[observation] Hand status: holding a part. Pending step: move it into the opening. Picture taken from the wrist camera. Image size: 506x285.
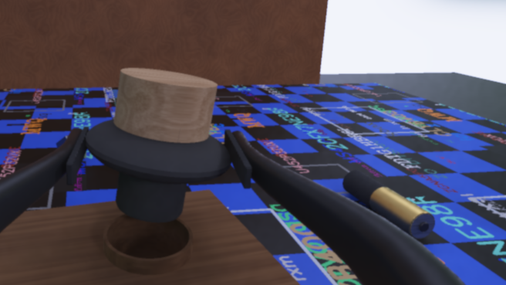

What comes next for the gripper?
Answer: Swing the part's rear end 7° left and 4° closer to the camera, pivoting on its leading end. Move the part 11.8 mm closer to the camera. Then push it straight in.
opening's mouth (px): (148, 233)
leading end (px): (148, 206)
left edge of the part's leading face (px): (116, 202)
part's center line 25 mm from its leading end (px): (157, 147)
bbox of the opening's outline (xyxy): [107, 212, 189, 258]
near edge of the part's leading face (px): (148, 221)
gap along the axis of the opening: 4.8 mm
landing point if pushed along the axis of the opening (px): (148, 217)
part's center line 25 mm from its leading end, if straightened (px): (149, 148)
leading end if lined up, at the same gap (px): (148, 222)
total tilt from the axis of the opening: 8°
